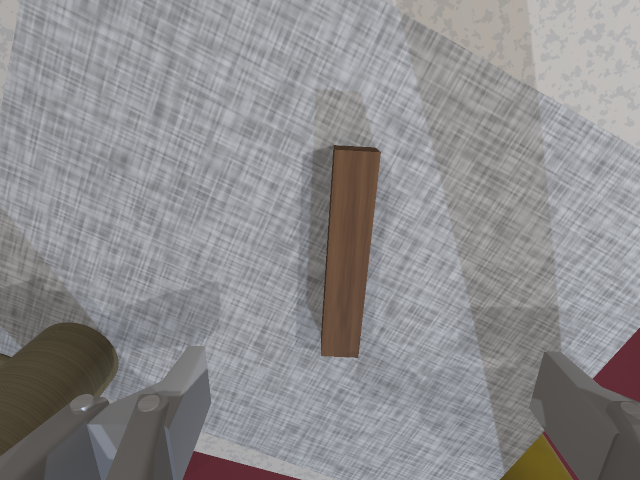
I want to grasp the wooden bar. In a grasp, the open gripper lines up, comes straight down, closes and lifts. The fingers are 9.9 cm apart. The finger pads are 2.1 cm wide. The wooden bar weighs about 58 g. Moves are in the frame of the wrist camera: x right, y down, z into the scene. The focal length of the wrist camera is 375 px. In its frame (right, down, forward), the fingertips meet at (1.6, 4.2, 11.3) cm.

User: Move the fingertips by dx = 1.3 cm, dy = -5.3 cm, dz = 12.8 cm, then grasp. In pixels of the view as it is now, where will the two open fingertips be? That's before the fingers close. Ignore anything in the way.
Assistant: (288, 220) and (442, 223)

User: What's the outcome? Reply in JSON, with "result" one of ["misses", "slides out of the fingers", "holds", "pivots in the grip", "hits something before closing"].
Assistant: {"result": "holds"}

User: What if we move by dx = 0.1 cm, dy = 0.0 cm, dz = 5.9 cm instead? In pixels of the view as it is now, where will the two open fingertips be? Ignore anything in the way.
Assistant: (247, 329) and (463, 332)

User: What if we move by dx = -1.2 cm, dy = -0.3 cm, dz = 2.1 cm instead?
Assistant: (192, 346) and (468, 351)

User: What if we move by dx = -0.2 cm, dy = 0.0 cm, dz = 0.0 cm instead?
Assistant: (203, 375) and (531, 380)

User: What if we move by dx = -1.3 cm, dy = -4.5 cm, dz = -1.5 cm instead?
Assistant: (140, 225) and (520, 232)

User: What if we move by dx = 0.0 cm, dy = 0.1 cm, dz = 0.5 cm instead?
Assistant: (213, 372) and (526, 377)
